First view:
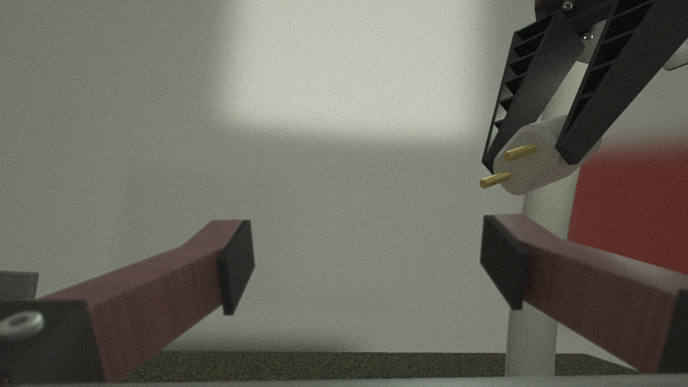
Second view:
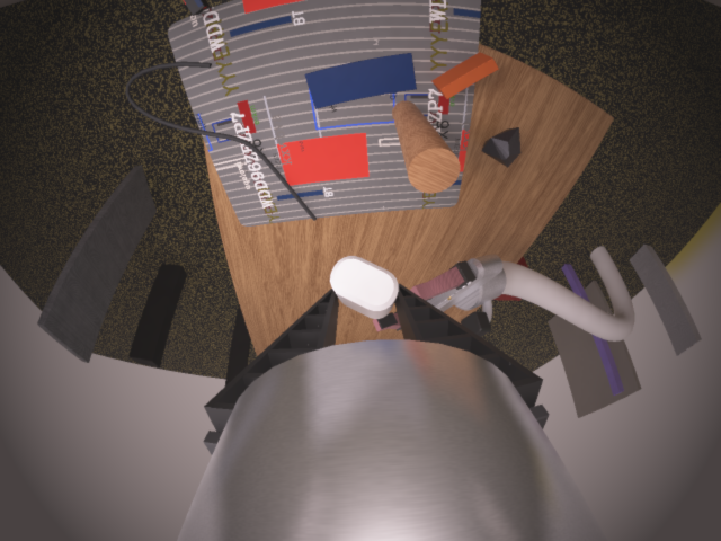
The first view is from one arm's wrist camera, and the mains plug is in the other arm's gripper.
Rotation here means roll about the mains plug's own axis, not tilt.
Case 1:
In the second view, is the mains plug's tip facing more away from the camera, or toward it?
away

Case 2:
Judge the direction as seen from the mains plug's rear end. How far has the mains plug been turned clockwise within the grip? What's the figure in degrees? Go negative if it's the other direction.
31.4

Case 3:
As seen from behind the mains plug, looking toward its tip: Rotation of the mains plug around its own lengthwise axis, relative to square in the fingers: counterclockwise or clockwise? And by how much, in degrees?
clockwise, 31.4°

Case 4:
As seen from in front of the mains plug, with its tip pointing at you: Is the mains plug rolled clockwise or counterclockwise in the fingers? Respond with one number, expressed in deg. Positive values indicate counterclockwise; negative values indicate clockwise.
31.4

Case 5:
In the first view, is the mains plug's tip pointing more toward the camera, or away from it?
toward

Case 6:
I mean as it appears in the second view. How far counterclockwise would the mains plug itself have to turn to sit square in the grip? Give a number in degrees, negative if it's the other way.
31.4
